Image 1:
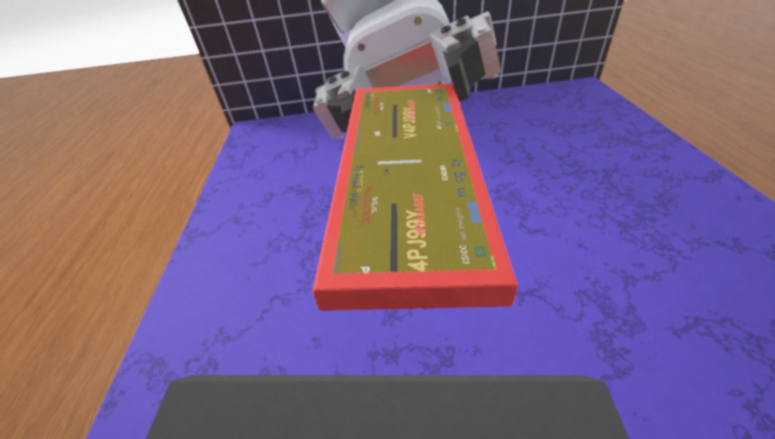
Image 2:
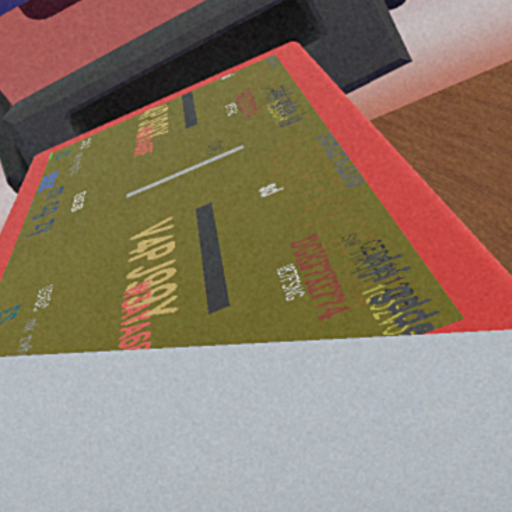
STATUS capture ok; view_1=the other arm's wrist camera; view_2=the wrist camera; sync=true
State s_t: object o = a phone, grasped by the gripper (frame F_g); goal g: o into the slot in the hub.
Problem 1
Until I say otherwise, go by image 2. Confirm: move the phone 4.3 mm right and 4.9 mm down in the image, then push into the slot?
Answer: Not yet. That move goes the wrong way. Swing the phone's back end 2.3° up in the image, pivoting on its tip. Turn it 3.6° counterclockwise, as seen from its back end. Shift the phone 4.3 mm right and 4.9 mm up in the image. Then slide it straight in.

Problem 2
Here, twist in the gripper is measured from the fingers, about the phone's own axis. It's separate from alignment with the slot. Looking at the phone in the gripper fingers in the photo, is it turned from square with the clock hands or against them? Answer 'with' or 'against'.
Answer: against

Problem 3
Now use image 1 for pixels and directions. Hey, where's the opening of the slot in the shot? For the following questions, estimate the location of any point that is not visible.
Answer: (389, 393)

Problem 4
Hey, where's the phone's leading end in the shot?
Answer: (414, 299)

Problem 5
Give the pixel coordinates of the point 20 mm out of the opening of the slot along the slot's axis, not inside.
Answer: (389, 305)

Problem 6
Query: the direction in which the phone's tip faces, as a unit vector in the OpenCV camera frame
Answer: [-0.02, 0.65, -0.76]

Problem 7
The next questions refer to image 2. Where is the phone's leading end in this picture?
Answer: (170, 122)

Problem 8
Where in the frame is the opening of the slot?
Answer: (192, 78)

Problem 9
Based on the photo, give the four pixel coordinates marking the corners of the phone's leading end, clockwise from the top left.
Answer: (31, 156), (297, 38), (316, 86), (52, 200)

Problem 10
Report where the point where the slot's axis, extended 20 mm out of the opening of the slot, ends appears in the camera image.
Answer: (196, 92)

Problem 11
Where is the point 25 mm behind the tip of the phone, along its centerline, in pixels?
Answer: (172, 155)

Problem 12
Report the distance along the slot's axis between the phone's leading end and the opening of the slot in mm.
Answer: 23.3 mm

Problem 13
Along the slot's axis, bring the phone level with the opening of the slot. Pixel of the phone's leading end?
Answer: (169, 103)

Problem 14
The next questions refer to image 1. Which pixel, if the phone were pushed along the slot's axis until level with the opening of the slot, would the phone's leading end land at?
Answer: (420, 398)

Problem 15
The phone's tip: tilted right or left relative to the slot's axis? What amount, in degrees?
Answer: 0.9° left

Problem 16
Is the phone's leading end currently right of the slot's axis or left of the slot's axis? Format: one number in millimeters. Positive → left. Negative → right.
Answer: -6.0

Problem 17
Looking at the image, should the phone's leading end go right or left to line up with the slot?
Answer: Left
